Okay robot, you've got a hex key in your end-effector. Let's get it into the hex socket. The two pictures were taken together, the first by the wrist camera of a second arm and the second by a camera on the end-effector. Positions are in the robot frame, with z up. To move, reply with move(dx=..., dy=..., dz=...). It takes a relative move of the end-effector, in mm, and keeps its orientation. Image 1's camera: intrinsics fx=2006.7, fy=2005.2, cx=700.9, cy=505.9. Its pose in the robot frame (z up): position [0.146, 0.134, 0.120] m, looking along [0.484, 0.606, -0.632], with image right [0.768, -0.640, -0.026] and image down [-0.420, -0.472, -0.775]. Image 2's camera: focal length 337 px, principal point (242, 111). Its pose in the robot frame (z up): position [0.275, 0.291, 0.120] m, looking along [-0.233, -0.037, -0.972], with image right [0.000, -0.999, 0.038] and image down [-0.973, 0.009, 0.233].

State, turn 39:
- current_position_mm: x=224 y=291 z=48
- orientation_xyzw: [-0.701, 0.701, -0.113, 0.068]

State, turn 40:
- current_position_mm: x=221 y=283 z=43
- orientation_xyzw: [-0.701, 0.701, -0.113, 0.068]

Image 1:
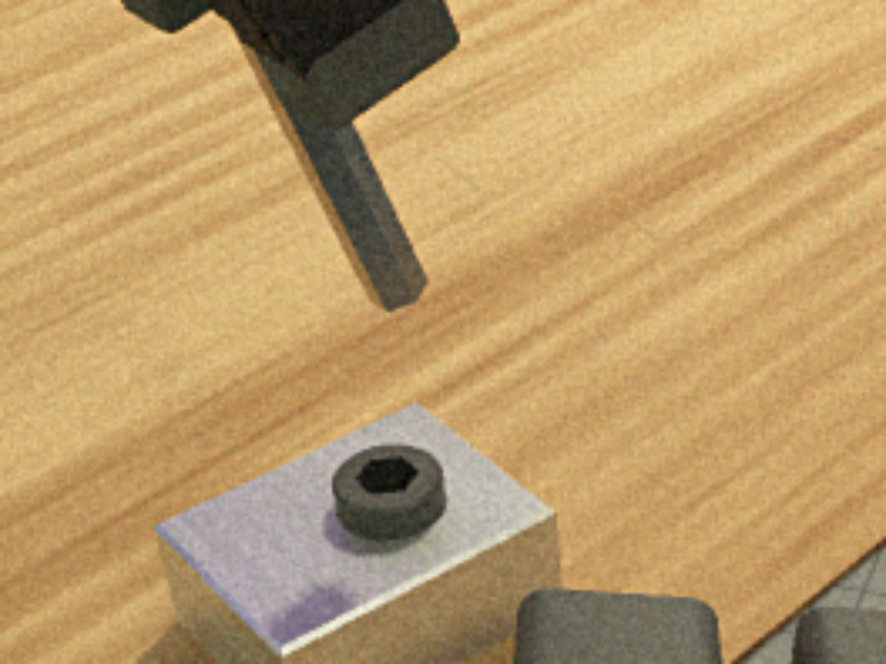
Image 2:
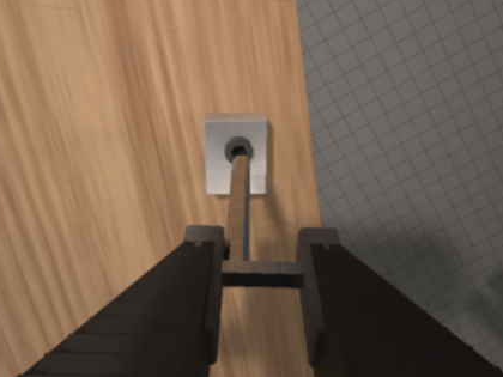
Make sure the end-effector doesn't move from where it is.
move(dx=0, dy=0, dz=0)
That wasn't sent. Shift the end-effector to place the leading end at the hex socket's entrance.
move(dx=-5, dy=0, dz=-21)
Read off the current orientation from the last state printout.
[-0.701, 0.701, -0.113, 0.068]
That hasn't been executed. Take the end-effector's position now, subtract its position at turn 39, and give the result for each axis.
x=-3 y=-8 z=-5
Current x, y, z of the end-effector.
x=221 y=283 z=43
